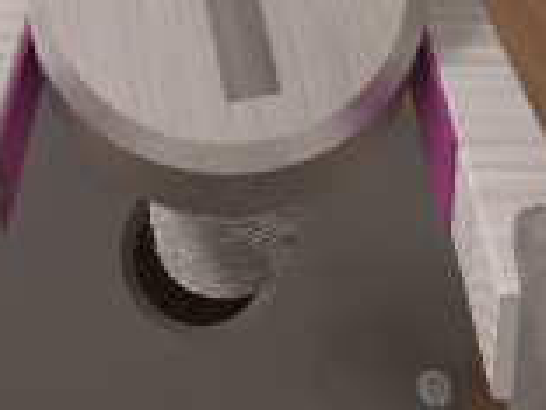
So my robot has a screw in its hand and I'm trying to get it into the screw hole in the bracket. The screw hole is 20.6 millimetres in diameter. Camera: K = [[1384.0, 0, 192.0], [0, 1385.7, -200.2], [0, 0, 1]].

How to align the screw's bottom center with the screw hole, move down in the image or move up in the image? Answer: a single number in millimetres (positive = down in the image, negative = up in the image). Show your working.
Bottom at (224, 229), screw hole at (201, 252)
Gap along the axis ≈ 19.6 mm
Pushed straight in, it lands at (213, 251)
Its miss has a component of 0.6 px up in the image
Scale that way ≈ 6.87 px/mm
Offset = 0.6 / 6.87 = 0.1 mm
Answer: 0.1
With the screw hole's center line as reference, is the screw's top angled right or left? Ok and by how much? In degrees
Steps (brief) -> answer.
Bottom at (224, 229)
50 mm back along its center line: (225, 82)
If it were straight, that would be at (265, 147)
The difference has a component of 38.5 px left
At about 9.22 px/mm, that's 38.5 / 9.22 = 4.2 mm
Its top leans asin(4.2 / 50) = 5° that way, so its bottom points right
Answer: 5° left
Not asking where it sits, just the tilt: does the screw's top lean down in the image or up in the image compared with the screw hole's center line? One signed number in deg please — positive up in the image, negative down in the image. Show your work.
Bottom at (224, 229)
50 mm back along its center line: (225, 82)
If it were straight, that would be at (265, 147)
The difference has a component of 65.6 px up in the image
At about 9.22 px/mm, that's 65.6 / 9.22 = 7.1 mm
Its top leans asin(7.1 / 50) = 8° that way, so its bottom points down in the image
Answer: 8
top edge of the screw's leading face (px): (224, 165)
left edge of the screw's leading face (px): (159, 230)
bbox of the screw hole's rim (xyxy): [133, 183, 269, 324]
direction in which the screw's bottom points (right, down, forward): [0.02, 0.57, 0.82]
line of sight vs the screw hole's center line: 10°
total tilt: 9°
